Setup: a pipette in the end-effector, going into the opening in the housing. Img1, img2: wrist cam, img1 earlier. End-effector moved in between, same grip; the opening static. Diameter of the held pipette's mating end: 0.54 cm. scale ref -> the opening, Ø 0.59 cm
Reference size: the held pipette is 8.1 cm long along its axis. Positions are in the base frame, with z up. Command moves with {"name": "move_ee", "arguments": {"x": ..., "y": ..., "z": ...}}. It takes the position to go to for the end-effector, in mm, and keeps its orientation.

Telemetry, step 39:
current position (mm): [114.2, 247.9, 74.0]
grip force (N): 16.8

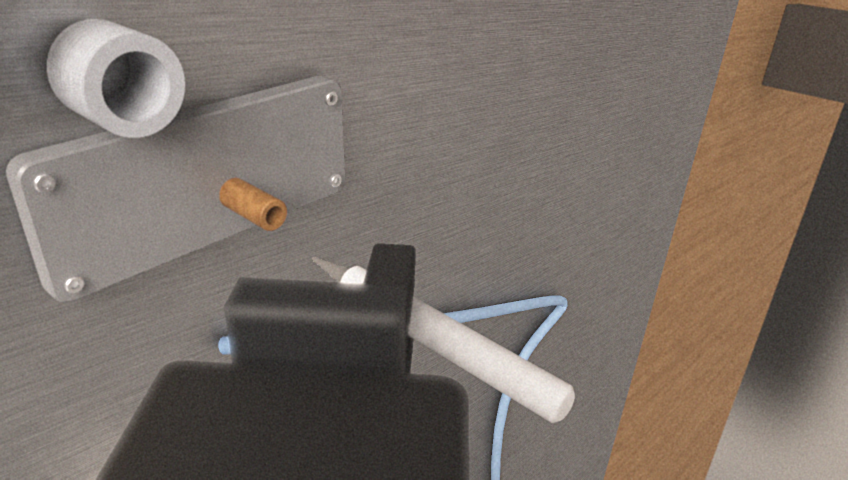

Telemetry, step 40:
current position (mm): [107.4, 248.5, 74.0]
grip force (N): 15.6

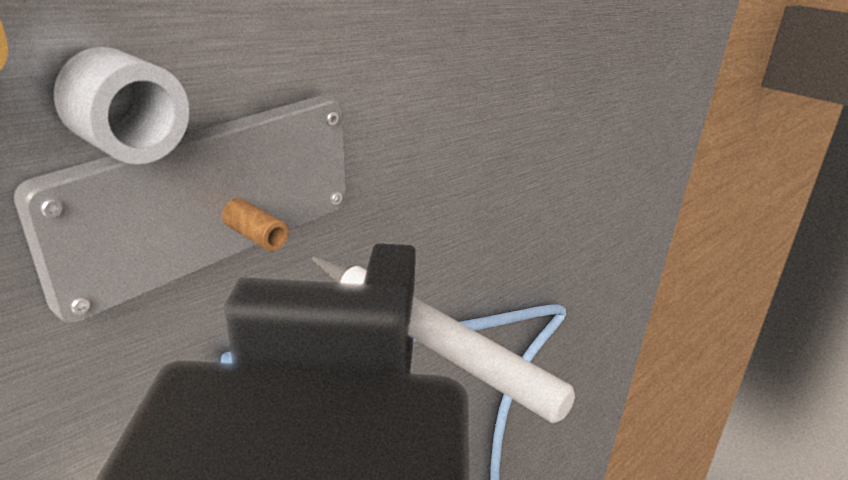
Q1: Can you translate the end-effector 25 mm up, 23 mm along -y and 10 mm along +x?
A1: {"name": "move_ee", "arguments": {"x": 117.4, "y": 225.5, "z": 99.0}}
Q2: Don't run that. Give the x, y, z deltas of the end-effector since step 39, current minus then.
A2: [-6.8, 0.6, 0.0]
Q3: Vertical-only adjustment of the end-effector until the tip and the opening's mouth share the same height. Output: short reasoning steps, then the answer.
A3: Now at [107.4, 248.5, 74.0]
Move by [0.0, 0.0, -16.9]
x: 107.4 + 0.0 = 107.4
y: 248.5 + 0.0 = 248.5
z: 74.0 - 16.9 = 57.1
So: {"name": "move_ee", "arguments": {"x": 107.4, "y": 248.5, "z": 57.1}}
